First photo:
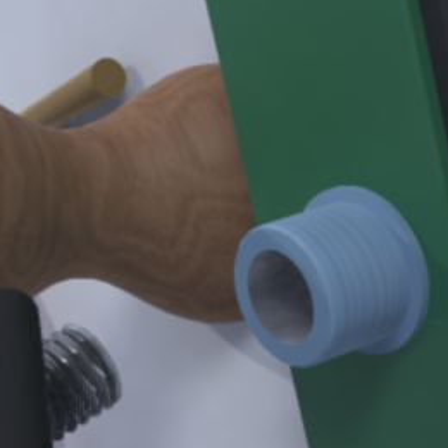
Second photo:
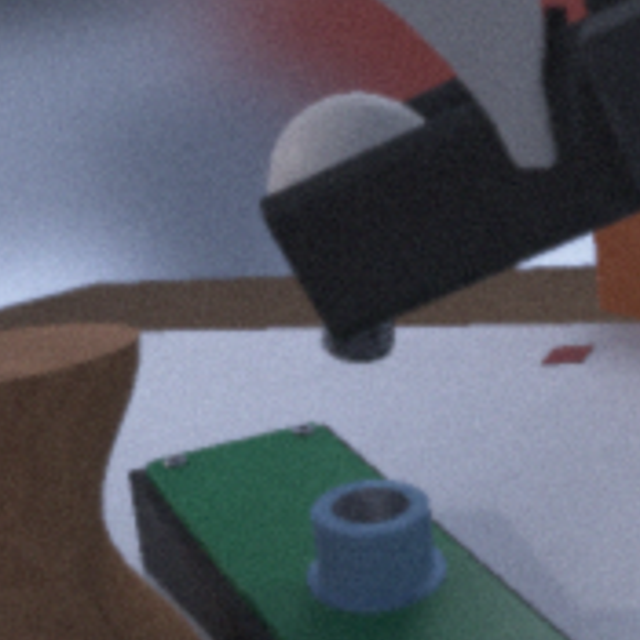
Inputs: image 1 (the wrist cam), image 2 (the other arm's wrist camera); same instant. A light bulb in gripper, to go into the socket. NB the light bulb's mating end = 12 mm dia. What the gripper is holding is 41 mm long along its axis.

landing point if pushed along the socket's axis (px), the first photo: (280, 298)
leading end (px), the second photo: (357, 346)

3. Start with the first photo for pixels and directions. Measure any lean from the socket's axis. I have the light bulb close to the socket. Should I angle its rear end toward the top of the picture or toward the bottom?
Top

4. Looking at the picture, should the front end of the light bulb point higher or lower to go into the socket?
lower
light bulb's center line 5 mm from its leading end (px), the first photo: (62, 382)
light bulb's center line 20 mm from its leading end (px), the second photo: (361, 234)
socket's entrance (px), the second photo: (371, 505)
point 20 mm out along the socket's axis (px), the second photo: (361, 399)
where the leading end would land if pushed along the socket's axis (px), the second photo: (372, 504)
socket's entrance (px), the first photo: (279, 297)
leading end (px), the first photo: (93, 362)

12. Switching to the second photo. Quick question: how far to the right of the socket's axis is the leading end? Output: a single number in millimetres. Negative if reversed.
0.2

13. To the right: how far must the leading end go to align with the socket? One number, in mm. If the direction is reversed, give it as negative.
-0.2

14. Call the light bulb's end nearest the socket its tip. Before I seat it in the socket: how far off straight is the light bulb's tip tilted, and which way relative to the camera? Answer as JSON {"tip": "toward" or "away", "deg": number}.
{"tip": "away", "deg": 11}
